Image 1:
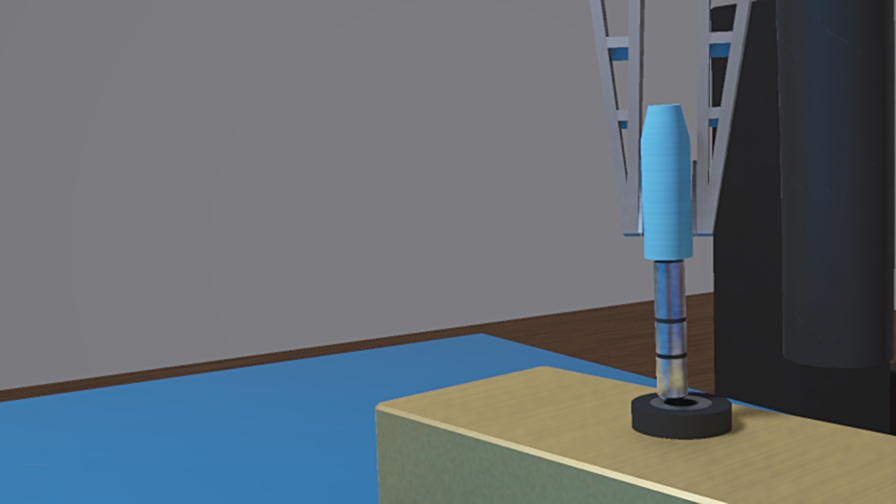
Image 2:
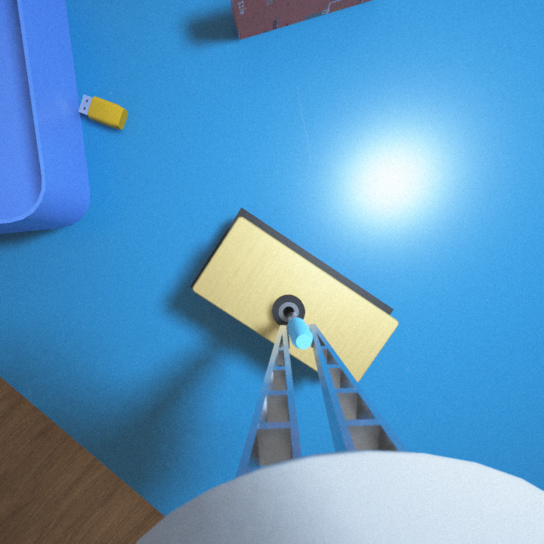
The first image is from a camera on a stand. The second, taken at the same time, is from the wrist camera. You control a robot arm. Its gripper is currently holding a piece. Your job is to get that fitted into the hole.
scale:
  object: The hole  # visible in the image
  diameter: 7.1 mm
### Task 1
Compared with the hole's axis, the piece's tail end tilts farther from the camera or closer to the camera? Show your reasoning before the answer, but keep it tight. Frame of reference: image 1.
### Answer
If it were straight, the piece would be seen about 76° from end-on
It's seen about 74° from end-on
Its tail end leans 76 - 74 = 2° closer to the camera, so its tip points farther from the camera
Final answer: closer
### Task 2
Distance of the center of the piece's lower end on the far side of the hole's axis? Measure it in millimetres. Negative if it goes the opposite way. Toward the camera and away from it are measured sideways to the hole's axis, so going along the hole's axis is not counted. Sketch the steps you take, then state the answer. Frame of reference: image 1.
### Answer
Tip at (672, 397), hole at (681, 402)
Gap along the axis ≈ 0.2 mm
Pushed straight in, it lands at (672, 398)
Its miss has a component of 3.6 px farther from the camera
Scale that way ≈ 1.17 px/mm
Offset = 3.6 / 1.17 = 3.1 mm
Final answer: 3.1
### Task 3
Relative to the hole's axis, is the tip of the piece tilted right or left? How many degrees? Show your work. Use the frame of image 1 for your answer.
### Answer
Tip at (672, 397)
50 mm back along its center line: (665, 159)
If it were straight, that would be at (669, 158)
The difference has a component of 3.5 px left
At about 4.98 px/mm, that's 3.5 / 4.98 = 0.7 mm
Its tail end leans asin(0.7 / 50) = 1° that way, so its tip points right
Final answer: 1 degree right
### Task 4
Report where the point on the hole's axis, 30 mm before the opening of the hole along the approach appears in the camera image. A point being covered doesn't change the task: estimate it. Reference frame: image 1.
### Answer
(679, 258)
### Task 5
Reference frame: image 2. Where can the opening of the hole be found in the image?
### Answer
(288, 312)
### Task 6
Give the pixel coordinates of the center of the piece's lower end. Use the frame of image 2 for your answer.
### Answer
(291, 316)
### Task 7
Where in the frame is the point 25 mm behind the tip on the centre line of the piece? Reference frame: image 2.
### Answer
(295, 324)
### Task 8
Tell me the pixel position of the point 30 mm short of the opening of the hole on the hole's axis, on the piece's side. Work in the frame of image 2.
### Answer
(292, 323)
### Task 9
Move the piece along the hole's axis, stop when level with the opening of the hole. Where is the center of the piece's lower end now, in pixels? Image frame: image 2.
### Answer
(291, 316)
